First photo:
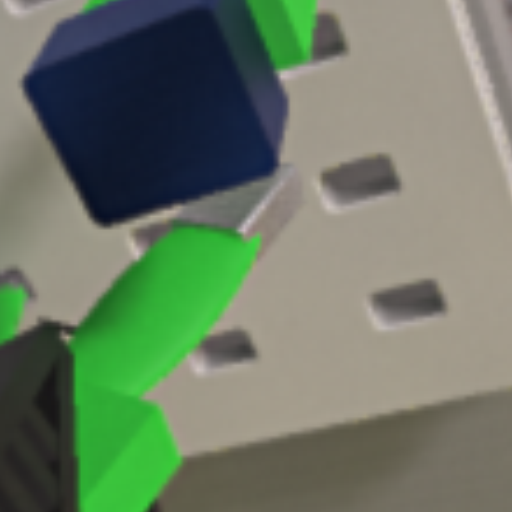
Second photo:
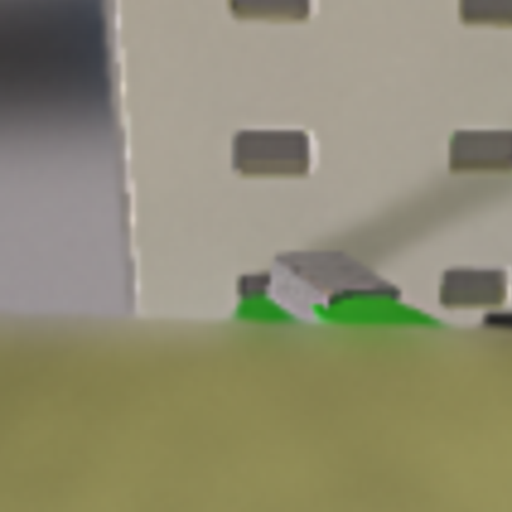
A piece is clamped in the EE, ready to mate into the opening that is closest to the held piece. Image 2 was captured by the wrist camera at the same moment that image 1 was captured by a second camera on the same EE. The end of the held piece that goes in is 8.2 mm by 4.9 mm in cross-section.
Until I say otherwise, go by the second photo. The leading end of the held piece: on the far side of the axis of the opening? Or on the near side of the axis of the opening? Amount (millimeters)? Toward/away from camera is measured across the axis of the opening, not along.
Far side, 0.1 mm

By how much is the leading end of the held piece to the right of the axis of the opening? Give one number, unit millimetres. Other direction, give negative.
1.4

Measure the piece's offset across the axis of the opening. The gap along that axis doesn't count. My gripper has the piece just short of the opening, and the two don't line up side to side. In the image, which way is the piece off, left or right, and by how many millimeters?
Right, 1.4 mm

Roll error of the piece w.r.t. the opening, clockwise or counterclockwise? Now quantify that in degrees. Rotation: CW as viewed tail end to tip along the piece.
Clockwise, 11 degrees

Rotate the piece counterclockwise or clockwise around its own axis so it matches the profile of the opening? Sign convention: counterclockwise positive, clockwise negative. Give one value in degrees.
11

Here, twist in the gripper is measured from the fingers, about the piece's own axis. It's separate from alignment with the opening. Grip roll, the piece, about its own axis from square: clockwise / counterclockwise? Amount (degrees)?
Clockwise, 15 degrees

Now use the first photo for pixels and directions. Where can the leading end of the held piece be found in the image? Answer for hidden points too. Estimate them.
(266, 178)

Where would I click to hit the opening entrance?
(302, 46)

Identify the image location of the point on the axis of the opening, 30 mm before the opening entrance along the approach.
(280, 167)

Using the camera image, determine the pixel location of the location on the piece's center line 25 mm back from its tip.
(123, 349)

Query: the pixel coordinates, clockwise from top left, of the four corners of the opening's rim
(258, 38), (330, 11), (347, 54), (275, 79)

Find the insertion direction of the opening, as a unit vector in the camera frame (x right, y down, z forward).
[0.24, -0.58, 0.78]

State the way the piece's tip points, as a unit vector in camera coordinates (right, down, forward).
[0.59, -0.66, 0.47]

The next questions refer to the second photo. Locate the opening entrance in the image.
(274, 154)

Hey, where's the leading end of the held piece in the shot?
(304, 273)

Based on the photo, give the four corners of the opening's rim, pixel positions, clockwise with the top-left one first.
(236, 132), (311, 132), (311, 174), (237, 175)

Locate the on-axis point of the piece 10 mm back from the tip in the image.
(360, 311)

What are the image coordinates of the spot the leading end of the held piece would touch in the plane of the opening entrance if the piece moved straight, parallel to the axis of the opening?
(285, 153)

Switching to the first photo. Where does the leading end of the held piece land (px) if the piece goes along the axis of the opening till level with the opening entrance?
(291, 51)
